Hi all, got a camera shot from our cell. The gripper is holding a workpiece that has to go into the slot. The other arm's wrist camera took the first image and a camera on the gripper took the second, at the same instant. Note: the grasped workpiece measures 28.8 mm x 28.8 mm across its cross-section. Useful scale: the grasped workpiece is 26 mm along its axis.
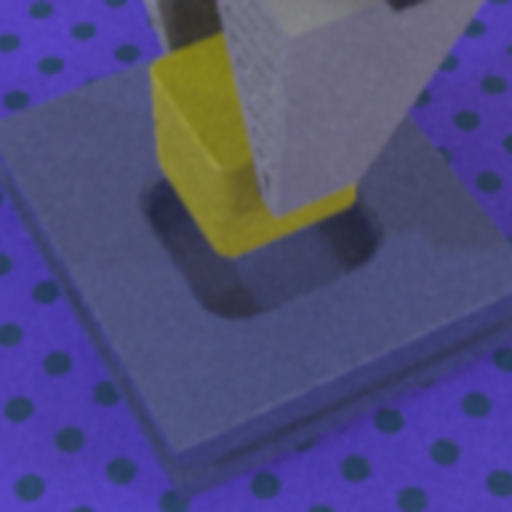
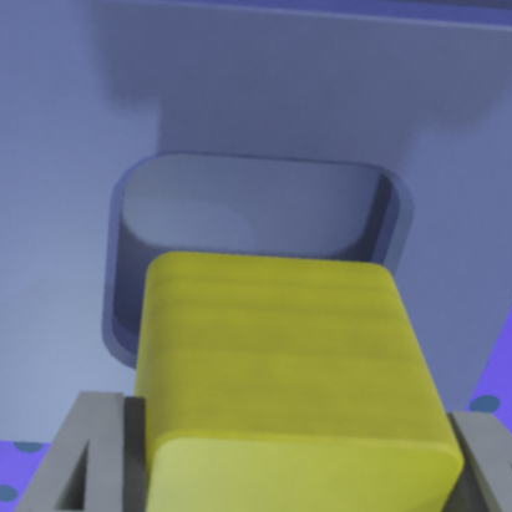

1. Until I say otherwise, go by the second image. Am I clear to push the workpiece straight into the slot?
Yes. It's lined up and straight, so guide it straight in.
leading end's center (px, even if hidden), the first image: [255, 177]
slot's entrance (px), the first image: [260, 216]
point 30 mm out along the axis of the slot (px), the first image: [259, 115]
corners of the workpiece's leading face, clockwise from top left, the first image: [155, 155], [285, 100], [358, 201], [224, 261]
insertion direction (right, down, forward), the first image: [0.00, 0.61, 0.79]
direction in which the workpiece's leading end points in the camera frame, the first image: [0.00, 0.61, 0.79]
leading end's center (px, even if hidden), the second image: [255, 344]
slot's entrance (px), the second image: [249, 278]
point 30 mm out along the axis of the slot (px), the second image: [280, 466]
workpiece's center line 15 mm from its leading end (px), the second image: [271, 444]
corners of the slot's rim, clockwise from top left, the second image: [124, 156], [416, 175], [351, 378], [108, 364]
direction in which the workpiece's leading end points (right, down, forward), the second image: [0.00, -0.55, 0.83]
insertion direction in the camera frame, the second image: [0.00, -0.55, 0.83]
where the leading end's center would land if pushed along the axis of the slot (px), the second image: [245, 281]
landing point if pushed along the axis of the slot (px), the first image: [256, 216]
